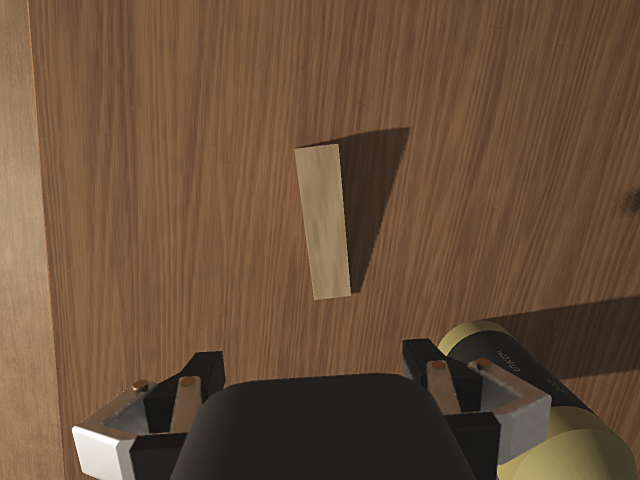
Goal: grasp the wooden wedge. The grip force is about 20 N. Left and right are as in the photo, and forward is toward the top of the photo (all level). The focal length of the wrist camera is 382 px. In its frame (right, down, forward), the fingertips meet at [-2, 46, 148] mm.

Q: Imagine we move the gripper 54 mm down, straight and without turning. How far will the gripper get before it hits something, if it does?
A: All the way

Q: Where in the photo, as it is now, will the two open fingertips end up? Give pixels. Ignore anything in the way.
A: [244, 306] and [376, 298]
